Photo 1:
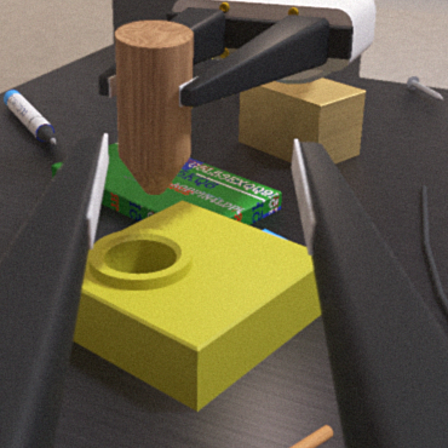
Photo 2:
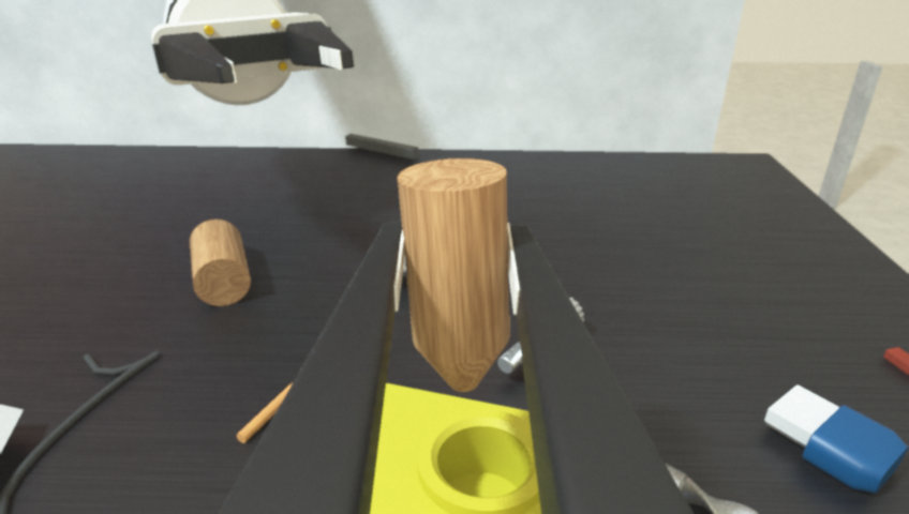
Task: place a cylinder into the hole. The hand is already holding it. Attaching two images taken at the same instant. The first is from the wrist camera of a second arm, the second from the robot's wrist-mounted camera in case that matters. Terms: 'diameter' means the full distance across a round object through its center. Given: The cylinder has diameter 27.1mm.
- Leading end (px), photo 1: [154, 189]
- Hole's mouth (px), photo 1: [140, 252]
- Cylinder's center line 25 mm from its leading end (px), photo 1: [154, 131]
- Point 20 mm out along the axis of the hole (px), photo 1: [139, 208]
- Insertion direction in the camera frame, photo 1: [-0.01, 0.91, 0.41]
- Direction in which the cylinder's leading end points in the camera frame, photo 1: [-0.03, 0.86, 0.51]
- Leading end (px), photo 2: [464, 383]
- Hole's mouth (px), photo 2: [484, 454]
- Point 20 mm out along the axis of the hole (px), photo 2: [486, 406]
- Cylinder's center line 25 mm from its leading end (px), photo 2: [459, 307]
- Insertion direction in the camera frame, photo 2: [-0.01, 0.87, 0.49]
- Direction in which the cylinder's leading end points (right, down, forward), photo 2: [0.05, 0.91, 0.41]
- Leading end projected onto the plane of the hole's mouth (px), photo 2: [462, 455]
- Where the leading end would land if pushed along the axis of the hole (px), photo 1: [155, 255]

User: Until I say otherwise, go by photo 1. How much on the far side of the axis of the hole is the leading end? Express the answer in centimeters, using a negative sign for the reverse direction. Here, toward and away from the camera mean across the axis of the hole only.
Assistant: -0.29

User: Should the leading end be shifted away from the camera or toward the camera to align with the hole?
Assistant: Away

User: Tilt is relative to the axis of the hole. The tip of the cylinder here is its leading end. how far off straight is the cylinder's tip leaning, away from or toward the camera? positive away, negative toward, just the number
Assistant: +6°

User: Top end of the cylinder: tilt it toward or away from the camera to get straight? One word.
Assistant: away

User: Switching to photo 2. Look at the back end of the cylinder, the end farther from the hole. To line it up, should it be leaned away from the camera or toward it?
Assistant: Toward it
